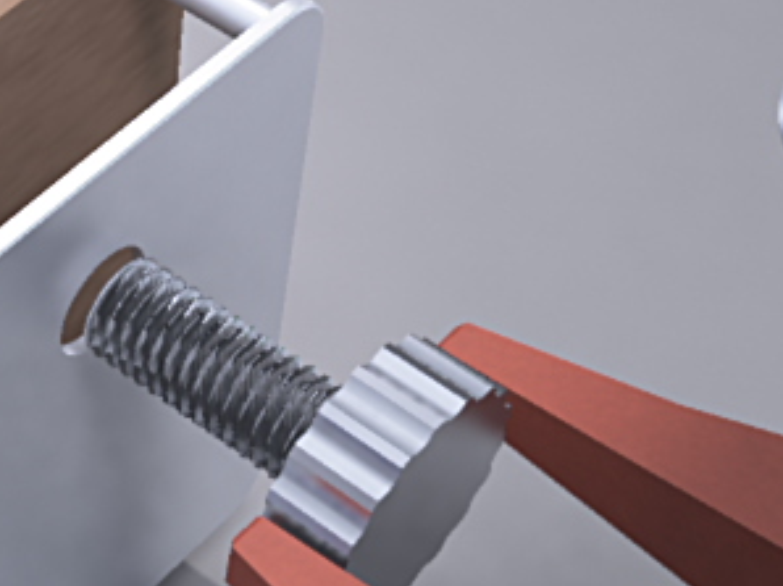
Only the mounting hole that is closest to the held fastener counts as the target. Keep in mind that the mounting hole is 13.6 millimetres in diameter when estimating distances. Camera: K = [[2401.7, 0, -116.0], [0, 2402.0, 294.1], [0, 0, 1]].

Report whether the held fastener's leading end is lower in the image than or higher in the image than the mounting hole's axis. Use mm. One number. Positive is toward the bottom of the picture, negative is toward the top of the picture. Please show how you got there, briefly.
Tip at (117, 302), mounting hole at (103, 300)
Gap along the axis ≈ 1.4 mm
Pushed straight in, it lands at (107, 295)
Its miss has a component of 6.7 px toward the top of the picture
Scale that way ≈ 9.45 px/mm
Offset = 6.7 / 9.45 = 0.7 mm
Final answer: -0.7

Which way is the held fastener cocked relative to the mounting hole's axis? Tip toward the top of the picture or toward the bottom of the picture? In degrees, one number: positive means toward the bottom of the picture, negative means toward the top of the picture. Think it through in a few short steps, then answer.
Tip at (117, 302)
30 mm back along its center line: (345, 458)
If it were straight, that would be at (346, 457)
The difference has a component of 1.4 px toward the bottom of the picture
At about 10.04 px/mm, that's 1.4 / 10.04 = 0.1 mm
Its rear end leans asin(0.1 / 30) = 0° that way
Final answer: 0
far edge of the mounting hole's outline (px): (124, 315)
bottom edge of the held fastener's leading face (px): (87, 347)
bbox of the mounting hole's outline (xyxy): [60, 245, 144, 355]
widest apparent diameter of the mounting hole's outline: 128 px
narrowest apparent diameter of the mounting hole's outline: 52 px
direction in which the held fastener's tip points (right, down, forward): [-0.71, -0.52, 0.48]
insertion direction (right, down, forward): [-0.71, -0.51, 0.47]
